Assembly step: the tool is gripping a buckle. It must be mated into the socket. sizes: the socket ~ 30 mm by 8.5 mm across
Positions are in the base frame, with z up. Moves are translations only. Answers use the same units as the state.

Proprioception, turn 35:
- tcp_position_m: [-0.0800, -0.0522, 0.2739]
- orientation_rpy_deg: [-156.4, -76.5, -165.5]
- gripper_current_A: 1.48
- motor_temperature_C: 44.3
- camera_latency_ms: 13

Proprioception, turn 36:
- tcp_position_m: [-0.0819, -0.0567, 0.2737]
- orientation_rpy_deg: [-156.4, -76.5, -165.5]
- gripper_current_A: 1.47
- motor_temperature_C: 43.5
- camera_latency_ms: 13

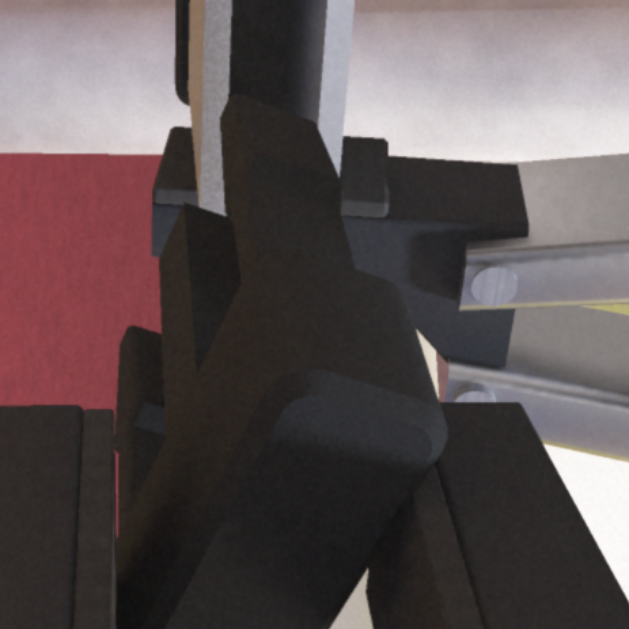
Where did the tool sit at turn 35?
[-0.0800, -0.0522, 0.2739]
